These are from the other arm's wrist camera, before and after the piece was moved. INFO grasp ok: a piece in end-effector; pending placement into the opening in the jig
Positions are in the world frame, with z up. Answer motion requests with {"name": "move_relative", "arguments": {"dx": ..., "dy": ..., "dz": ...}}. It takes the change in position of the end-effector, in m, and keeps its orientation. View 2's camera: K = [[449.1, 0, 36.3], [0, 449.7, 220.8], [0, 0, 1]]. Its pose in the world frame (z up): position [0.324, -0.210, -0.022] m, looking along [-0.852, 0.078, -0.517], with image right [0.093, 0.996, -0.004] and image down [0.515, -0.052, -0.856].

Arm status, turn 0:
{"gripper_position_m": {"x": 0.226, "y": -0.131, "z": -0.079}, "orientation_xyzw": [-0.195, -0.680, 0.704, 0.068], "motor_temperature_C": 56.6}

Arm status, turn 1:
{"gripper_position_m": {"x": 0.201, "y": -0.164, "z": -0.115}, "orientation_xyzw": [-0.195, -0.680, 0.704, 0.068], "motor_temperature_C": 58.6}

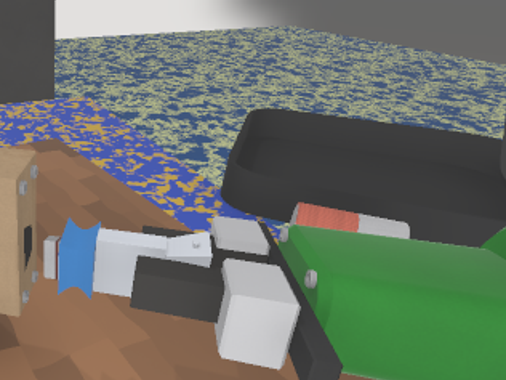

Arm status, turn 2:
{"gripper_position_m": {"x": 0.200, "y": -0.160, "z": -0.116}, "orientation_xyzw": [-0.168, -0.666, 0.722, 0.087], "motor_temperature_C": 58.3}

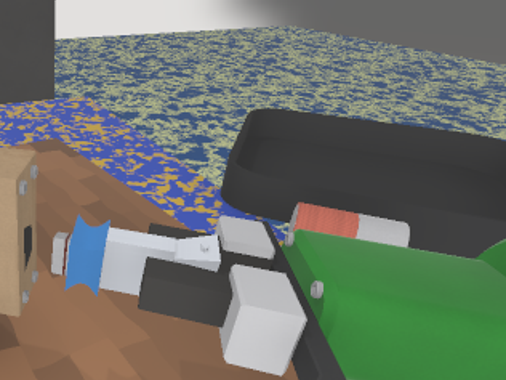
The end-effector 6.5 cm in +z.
{"name": "move_relative", "arguments": {"dx": 0.000, "dy": 0.000, "dz": 0.065}}
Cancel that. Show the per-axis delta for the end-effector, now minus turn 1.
{"x": -0.001, "y": 0.004, "z": -0.001}
